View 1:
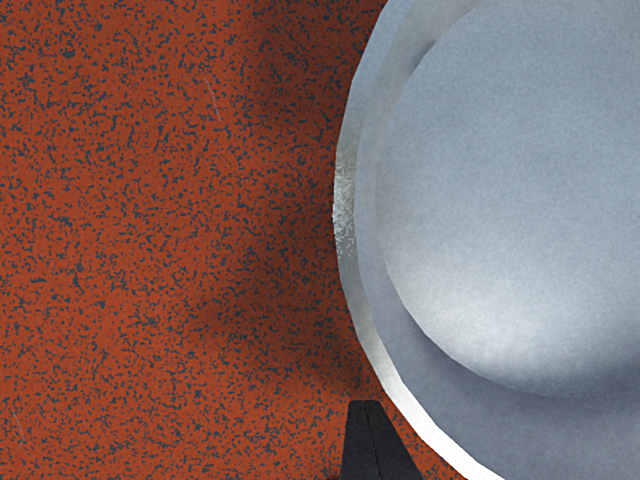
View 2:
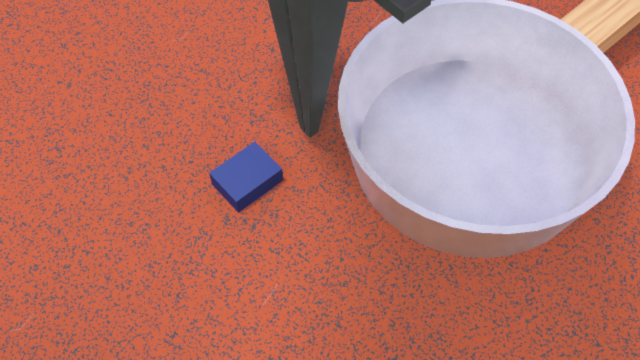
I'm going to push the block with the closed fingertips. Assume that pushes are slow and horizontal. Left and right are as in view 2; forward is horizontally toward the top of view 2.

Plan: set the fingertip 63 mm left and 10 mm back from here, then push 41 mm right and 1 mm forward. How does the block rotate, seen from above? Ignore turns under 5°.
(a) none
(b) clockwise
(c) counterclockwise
b
